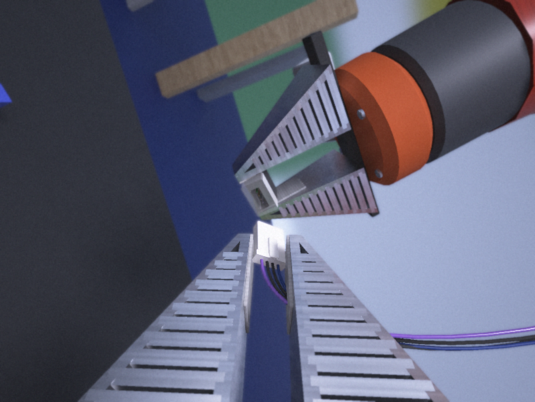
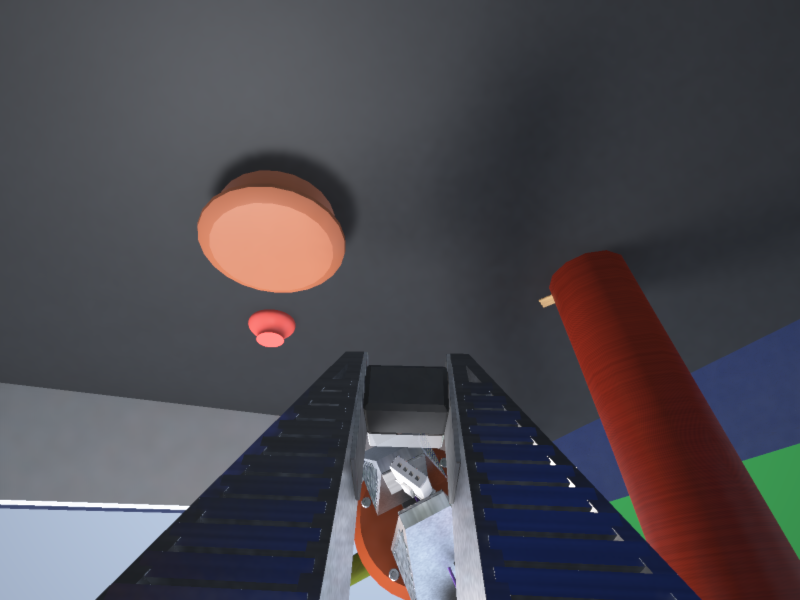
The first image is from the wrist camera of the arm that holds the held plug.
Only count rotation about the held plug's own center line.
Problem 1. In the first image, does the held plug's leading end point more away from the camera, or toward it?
Away
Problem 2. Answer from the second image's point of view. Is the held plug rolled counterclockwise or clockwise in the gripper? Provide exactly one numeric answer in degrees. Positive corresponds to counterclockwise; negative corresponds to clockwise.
28.4
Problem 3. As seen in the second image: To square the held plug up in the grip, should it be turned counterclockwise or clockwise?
Clockwise
